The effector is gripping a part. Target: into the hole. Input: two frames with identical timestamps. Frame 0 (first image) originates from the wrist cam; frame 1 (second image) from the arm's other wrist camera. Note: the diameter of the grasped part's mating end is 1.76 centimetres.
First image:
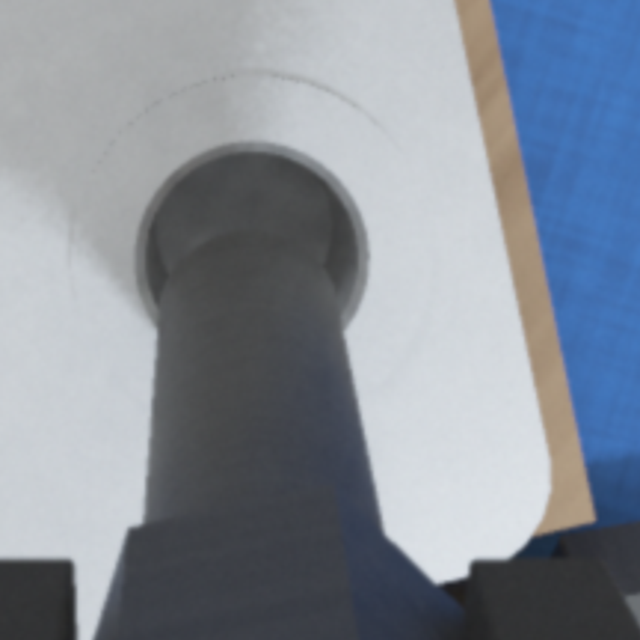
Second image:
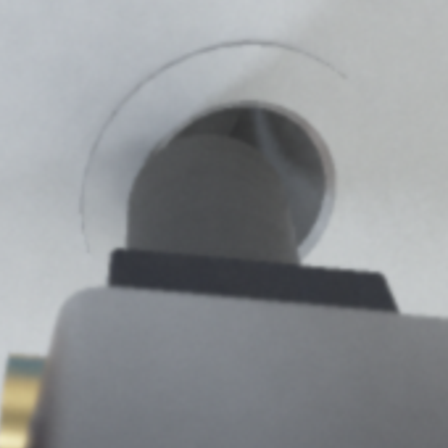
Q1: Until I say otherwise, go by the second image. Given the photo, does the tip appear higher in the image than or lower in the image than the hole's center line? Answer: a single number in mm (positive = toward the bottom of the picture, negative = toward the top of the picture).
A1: -0.9

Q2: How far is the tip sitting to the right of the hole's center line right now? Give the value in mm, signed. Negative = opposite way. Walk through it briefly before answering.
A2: Tip at [206, 203], hole at [238, 199]
Gap along the axis ≈ 2.7 mm
Pushed straight in, it lands at [200, 195]
Its miss has a component of 38.2 px left
Scale that way ≈ 8.55 px/mm
Offset = 38.2 / 8.55 = 4.5 mm
Answer: -4.5

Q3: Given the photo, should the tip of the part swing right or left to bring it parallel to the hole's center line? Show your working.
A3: Tip at [206, 203]
10 mm back along its center line: [209, 238]
If it were straight, that would be at [230, 239]
The difference has a component of 20.5 px left
At about 9.22 px/mm, that's 20.5 / 9.22 = 2.2 mm
Its back end leans asin(2.2 / 10) = 13° that way, so its tip points right
Answer: Left
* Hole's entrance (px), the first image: [252, 261]
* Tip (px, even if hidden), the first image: [248, 310]
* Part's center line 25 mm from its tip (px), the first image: [254, 416]
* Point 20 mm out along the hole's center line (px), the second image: [291, 272]
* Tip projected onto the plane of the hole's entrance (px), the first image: [247, 306]

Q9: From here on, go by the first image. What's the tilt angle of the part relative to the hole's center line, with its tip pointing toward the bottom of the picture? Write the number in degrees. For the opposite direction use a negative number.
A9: -13

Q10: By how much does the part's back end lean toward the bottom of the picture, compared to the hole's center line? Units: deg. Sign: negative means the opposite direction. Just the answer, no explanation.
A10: +13
